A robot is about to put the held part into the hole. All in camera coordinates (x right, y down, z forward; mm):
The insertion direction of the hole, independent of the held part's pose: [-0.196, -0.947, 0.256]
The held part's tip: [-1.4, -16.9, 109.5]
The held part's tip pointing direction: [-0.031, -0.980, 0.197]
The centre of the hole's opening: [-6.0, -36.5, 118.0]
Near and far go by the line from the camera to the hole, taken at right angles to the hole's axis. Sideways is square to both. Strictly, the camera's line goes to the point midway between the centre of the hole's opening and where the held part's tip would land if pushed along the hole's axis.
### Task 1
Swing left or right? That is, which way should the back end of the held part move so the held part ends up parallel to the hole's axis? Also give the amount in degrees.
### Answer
10° right
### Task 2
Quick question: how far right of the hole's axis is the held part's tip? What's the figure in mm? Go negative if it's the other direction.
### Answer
+0.5
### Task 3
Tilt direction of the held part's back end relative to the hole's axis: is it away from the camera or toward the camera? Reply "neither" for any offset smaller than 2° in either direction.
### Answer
away
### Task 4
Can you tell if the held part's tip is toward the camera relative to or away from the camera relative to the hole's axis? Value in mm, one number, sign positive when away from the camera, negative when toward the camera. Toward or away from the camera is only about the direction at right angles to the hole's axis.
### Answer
-3.1
